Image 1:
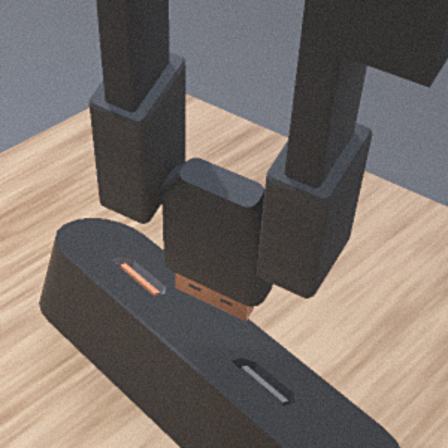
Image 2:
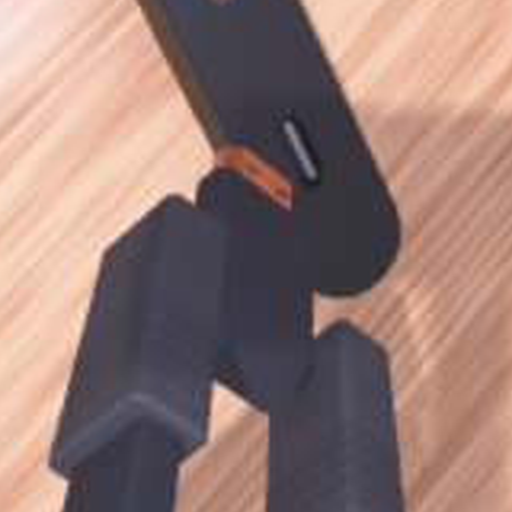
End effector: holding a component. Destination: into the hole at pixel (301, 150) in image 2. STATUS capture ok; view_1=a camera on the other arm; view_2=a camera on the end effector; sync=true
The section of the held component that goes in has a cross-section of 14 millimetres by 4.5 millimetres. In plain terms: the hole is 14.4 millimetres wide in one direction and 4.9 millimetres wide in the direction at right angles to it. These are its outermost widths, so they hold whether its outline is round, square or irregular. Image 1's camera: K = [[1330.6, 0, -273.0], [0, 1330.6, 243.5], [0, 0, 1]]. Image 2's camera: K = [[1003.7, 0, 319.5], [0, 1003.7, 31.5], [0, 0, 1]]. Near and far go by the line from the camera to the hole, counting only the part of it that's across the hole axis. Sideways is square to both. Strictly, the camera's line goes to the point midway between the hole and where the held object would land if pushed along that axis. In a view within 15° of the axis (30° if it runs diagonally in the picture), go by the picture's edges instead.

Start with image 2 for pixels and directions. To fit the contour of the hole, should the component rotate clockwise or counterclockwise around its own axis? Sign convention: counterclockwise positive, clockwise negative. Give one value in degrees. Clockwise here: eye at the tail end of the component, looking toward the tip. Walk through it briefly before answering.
Across its tip, its midline runs from [224, 146] to [290, 199]
Matched to the hole, that would run from [239, 137] to [275, 207]
So it's rolled about 24° counterclockwise
Answer: -24
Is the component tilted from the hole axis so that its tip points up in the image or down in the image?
Up
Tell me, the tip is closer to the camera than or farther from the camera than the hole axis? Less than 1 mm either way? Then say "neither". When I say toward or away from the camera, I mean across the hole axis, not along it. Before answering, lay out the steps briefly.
Image 2: tip at [257, 173], hole at [301, 150]
Image 1: tip at [216, 295], hole at [265, 380]
Let g be the gap along the axis, d the offset away from image 2's camera, and s the offset downward in image 2
s ≈ 6.2 mm
In image 2 it looks -5.0 mm out along the axis: 0.4 g + 0.92 d - 0.04 s = -5.0
In image 1 it looks 11.7 mm out along the axis: 0.82 g + 0.03 d - 0.57 s = 11.7
Solving: g = 19.1 mm, d = -13.5 mm
Answer: Closer
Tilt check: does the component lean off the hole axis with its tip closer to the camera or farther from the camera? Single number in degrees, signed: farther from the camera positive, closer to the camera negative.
8
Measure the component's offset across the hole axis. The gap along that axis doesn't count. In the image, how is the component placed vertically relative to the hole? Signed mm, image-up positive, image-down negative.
-6.2 mm
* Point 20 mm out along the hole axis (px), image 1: [297, 297]
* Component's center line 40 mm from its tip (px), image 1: [221, 185]
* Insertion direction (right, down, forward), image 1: [-0.07, 0.82, 0.56]
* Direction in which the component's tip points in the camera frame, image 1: [0.29, 0.47, 0.83]
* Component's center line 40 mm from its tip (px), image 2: [244, 372]
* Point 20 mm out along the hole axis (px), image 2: [348, 169]
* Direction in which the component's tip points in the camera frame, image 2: [-0.02, -0.46, 0.89]
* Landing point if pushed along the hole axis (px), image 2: [220, 154]
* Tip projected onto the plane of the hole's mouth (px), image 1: [189, 374]
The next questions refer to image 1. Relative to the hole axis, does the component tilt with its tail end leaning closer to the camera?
Yes
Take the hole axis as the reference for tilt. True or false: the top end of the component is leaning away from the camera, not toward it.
False
